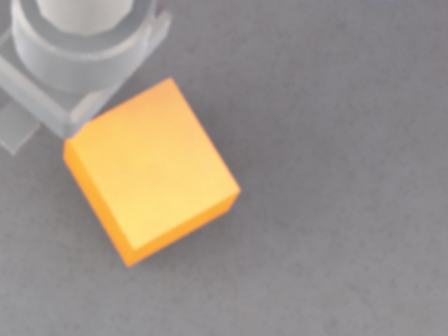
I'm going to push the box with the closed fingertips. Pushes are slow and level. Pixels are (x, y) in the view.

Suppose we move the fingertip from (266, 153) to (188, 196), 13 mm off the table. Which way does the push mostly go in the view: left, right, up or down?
left

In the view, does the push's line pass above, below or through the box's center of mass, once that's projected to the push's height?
Below it

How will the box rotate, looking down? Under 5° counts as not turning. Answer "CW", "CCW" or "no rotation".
CW
